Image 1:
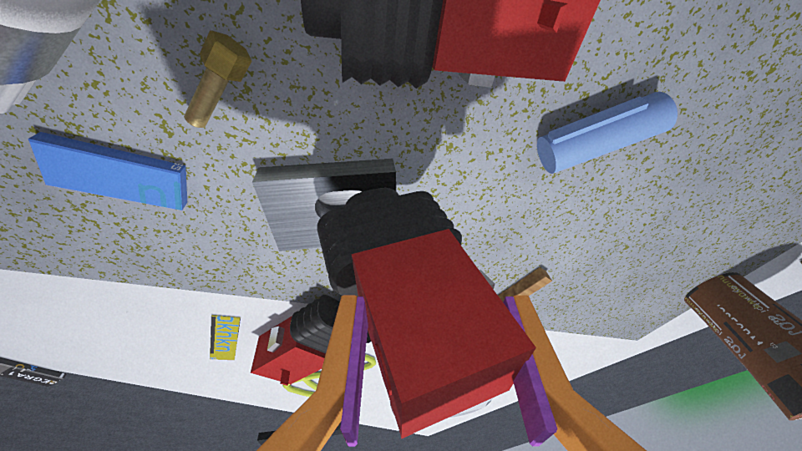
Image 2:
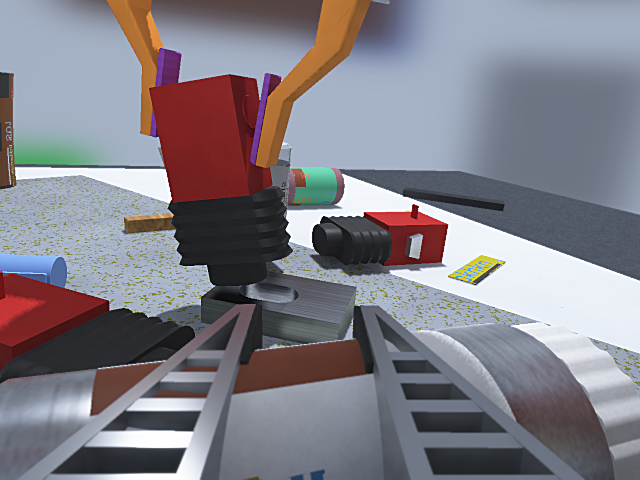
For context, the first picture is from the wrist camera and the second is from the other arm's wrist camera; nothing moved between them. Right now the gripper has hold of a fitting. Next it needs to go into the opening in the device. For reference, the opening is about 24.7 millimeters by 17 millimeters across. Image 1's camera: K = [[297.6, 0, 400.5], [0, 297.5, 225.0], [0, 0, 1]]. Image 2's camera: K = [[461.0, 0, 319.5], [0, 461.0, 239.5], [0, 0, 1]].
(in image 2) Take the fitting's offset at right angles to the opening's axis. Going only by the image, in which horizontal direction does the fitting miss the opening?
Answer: Leftward

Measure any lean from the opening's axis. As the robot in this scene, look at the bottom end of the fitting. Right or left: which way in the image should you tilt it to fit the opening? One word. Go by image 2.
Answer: left

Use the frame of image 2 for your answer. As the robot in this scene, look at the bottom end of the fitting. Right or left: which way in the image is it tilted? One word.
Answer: right

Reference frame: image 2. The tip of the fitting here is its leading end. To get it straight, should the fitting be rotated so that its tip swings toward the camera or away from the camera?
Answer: Away from the camera

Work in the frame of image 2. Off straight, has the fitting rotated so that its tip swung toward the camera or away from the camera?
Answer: Toward the camera

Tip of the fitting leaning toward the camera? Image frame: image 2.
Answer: Yes
